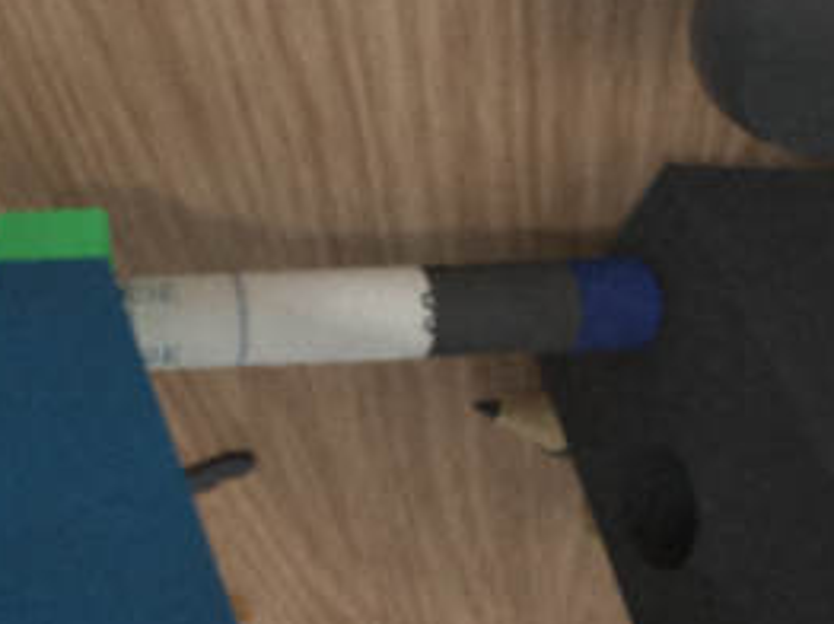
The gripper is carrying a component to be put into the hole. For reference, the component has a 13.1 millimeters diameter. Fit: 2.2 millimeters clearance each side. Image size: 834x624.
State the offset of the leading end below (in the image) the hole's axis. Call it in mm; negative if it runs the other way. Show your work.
Leading end at (638, 301), hole at (656, 504)
Gap along the axis ≈ 0.6 mm
Pushed straight in, it lands at (642, 302)
Its miss has a component of 202.0 px toward the top of the picture
Scale that way ≈ 7.3 px/mm
Offset = 202.0 / 7.3 = 27.7 mm
Answer: -27.7

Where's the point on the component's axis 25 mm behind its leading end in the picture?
(461, 309)

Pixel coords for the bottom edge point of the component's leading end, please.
(643, 340)

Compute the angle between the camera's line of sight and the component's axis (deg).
59

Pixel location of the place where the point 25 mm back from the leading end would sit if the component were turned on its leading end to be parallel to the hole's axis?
(460, 294)
